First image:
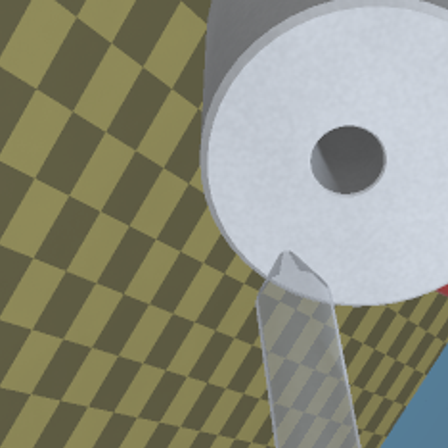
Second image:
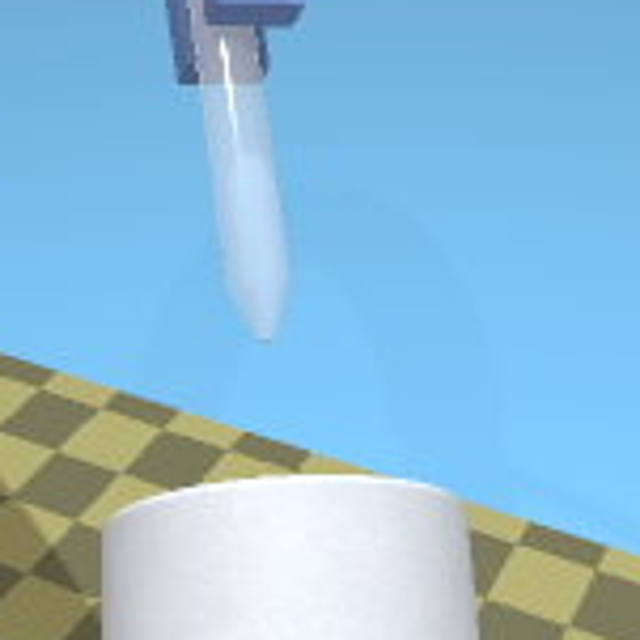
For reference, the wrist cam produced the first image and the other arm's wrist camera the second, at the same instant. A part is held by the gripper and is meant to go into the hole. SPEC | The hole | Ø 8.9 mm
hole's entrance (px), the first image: (347, 161)
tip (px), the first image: (286, 258)
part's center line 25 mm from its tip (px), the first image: (313, 419)
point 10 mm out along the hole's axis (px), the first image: (351, 203)
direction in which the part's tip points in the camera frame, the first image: [-0.09, -0.76, 0.64]
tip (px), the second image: (266, 340)
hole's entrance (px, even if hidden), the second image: (283, 522)
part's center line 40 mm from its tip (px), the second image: (225, 44)
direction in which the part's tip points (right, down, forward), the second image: [0.15, 0.95, -0.28]
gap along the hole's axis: 24.3 mm
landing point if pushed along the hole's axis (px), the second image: (276, 536)
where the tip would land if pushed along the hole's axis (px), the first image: (283, 150)
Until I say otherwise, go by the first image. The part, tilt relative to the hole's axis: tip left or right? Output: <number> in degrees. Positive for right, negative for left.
-4.4
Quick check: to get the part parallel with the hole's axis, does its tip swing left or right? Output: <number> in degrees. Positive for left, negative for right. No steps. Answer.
-4.4
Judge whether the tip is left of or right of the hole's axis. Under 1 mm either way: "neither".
left
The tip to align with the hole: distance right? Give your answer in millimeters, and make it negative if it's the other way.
7.6
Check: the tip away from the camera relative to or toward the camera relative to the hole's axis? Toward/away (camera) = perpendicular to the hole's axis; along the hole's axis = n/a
toward
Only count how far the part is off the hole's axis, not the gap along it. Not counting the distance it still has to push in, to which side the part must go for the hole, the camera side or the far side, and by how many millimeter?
To the far side, 2.1 mm.
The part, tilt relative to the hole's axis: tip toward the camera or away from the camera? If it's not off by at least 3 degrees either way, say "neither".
toward
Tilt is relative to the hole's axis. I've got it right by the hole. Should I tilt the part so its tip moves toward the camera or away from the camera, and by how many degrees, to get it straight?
Tip away from the camera, 7.0°
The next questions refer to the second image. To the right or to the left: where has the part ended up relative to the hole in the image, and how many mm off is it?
To the left, 0.9 mm
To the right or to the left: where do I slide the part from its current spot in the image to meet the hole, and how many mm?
To the right, 0.9 mm
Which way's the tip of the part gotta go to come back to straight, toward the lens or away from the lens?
Toward
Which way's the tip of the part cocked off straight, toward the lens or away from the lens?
Away
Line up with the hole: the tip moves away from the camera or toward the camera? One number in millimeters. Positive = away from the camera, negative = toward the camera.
-7.8
